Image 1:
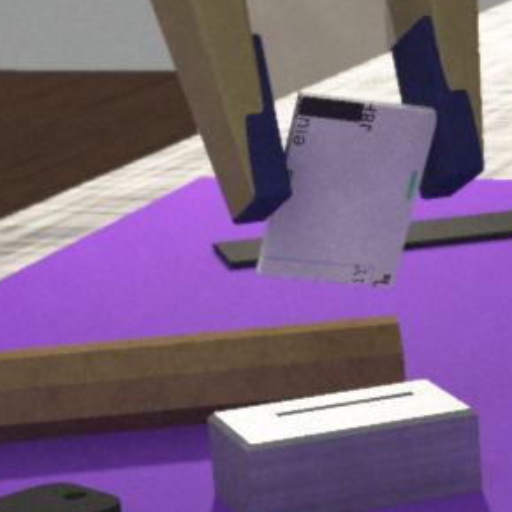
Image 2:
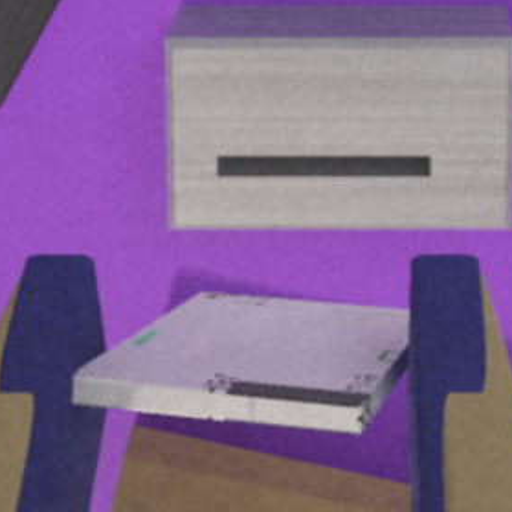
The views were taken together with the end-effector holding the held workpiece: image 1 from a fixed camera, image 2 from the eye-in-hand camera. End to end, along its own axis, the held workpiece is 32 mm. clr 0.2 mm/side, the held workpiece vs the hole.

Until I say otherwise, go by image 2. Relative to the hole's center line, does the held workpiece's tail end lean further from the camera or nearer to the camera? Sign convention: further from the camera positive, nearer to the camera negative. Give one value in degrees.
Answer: -14
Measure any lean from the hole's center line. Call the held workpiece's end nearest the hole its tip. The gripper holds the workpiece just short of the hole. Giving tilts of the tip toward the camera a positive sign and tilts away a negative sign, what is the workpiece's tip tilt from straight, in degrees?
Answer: -14°
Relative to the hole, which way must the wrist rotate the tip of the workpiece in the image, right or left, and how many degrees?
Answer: Left, 14 degrees
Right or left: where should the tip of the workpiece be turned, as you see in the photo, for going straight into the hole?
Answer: left
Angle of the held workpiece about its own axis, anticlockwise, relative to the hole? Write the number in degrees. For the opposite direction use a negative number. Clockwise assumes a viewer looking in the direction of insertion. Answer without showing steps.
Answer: 0
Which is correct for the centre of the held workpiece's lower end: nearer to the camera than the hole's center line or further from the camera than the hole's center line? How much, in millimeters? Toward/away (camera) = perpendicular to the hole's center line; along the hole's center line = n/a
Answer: 7.0 mm further
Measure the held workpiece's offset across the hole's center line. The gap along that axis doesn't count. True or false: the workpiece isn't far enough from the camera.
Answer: False
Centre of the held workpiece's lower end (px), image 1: (325, 279)
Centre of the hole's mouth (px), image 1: (345, 404)
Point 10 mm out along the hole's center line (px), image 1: (341, 346)
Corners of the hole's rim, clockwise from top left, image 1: (273, 413), (410, 391), (416, 394), (278, 417)
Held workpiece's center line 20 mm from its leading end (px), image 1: (352, 169)
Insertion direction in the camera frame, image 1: [0.05, 0.94, 0.33]
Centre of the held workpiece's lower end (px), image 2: (314, 312)
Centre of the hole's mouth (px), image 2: (323, 166)
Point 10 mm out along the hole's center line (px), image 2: (321, 203)
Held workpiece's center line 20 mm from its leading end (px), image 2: (255, 364)
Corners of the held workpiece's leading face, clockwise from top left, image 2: (202, 291), (433, 311), (432, 333), (201, 313)
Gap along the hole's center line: 20.0 mm
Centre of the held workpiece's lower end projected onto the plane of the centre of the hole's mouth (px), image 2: (320, 225)
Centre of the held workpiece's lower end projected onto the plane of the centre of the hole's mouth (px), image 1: (333, 394)
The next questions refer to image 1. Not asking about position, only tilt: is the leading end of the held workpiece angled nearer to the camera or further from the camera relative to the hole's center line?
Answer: Further
